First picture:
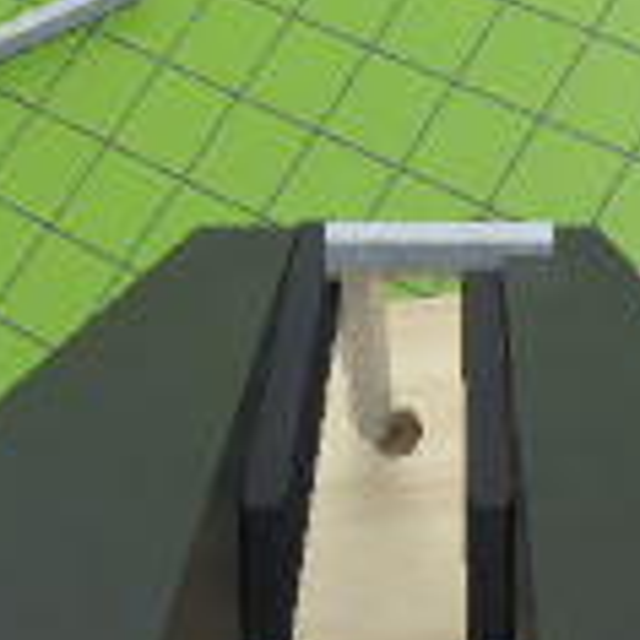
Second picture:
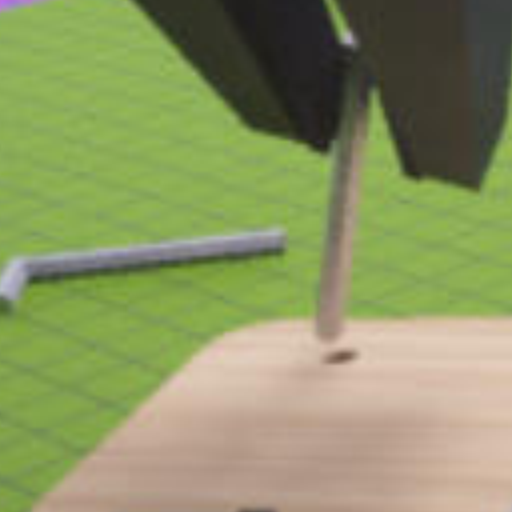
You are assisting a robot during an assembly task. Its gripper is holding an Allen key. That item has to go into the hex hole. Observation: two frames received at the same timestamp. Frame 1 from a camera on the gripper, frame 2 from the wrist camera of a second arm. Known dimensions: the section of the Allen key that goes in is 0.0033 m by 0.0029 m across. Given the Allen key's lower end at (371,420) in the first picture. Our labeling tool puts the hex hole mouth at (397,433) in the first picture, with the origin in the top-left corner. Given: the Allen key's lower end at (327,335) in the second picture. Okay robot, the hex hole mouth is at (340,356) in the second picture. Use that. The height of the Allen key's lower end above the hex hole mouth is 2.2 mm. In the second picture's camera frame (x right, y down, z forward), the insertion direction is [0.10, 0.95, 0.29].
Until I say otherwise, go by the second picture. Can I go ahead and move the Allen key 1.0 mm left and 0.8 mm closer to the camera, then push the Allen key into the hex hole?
No. That move goes the wrong way. Tilt the Allen key's top 13.1 degrees left and 11.5 degrees farther from the camera, pivoting on its bottom. Shift the Allen key 1.0 mm right and 0.8 mm closer to the camera. Then guide it straight in.
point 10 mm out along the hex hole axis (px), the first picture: (353,382)
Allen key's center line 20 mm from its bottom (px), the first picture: (362,328)
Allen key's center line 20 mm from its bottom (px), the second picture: (347,168)
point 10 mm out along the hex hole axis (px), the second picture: (327,267)
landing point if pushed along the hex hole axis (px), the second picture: (330,354)
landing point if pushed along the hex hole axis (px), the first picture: (381,430)
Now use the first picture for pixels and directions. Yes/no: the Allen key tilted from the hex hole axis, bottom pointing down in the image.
no
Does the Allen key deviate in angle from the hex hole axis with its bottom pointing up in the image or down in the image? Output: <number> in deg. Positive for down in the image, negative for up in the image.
-4.7
